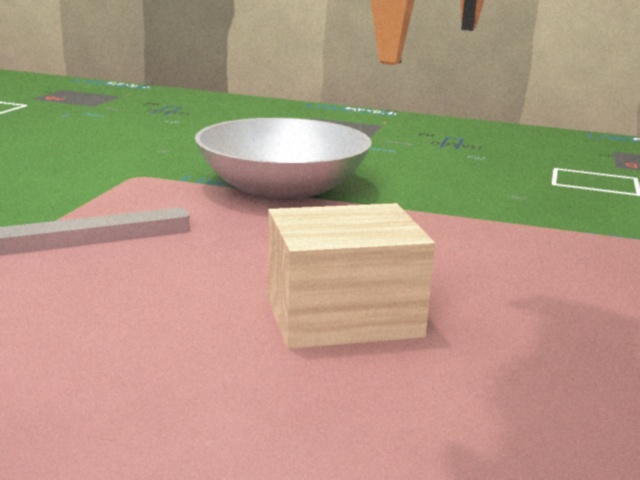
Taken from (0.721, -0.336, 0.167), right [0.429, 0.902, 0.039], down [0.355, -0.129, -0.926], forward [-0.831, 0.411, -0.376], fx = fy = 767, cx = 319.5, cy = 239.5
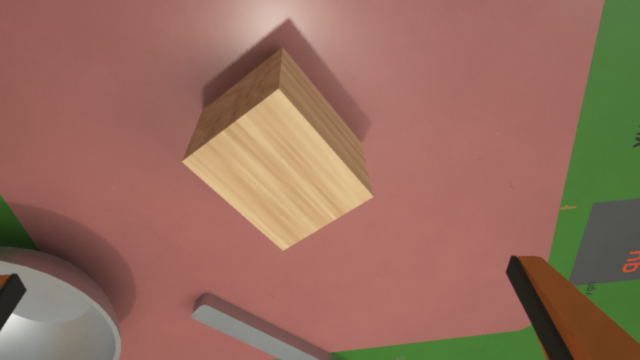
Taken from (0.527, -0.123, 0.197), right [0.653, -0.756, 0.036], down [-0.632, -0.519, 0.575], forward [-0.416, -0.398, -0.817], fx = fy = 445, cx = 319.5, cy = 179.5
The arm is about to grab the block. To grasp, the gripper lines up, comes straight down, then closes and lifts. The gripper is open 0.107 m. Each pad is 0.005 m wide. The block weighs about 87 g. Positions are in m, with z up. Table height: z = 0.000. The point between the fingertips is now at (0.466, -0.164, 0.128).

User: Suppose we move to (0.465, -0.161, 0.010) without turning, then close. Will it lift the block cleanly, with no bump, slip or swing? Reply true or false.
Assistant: false

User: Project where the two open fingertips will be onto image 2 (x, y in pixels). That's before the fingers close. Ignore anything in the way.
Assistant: (152, 73) and (398, 66)

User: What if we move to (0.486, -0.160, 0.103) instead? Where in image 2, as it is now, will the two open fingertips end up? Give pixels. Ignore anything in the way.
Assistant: (92, 151) and (530, 138)

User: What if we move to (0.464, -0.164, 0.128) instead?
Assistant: (20, 284) and (502, 267)

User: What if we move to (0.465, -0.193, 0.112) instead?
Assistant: (159, 286) and (546, 272)
